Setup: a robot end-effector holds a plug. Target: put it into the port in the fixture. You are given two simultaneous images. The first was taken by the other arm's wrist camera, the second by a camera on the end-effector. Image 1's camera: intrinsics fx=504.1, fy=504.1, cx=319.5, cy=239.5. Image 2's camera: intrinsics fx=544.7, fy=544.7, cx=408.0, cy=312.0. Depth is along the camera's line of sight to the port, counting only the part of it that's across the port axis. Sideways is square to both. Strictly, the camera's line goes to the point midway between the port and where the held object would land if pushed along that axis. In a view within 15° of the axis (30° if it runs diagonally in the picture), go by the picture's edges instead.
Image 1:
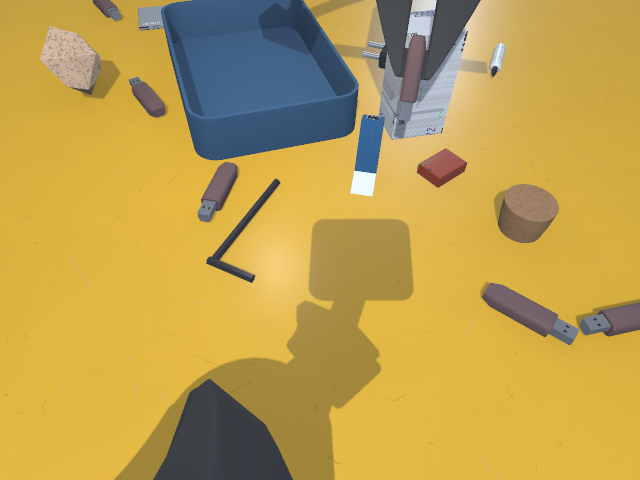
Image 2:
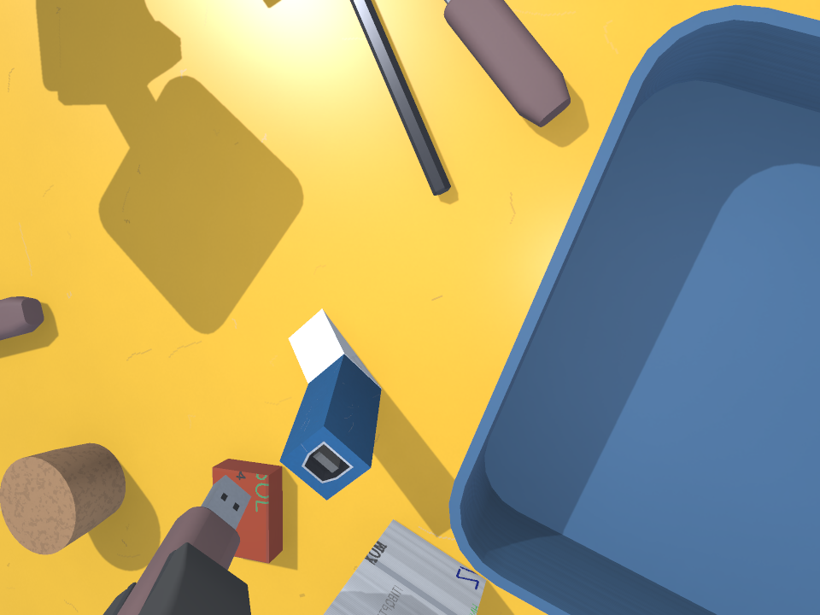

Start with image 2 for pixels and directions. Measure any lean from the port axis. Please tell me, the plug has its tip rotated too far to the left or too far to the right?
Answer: Too far to the right.
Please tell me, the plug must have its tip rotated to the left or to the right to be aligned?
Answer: To the left.
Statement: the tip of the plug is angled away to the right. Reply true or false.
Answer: true
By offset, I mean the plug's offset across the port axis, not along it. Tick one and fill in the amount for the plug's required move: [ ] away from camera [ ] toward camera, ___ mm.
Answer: Toward camera, 13.1 mm
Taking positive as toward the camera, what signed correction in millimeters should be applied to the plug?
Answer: +13.1 mm
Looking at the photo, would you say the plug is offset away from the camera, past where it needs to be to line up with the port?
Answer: Yes
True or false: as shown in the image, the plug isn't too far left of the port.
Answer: False
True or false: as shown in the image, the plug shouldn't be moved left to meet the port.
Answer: True
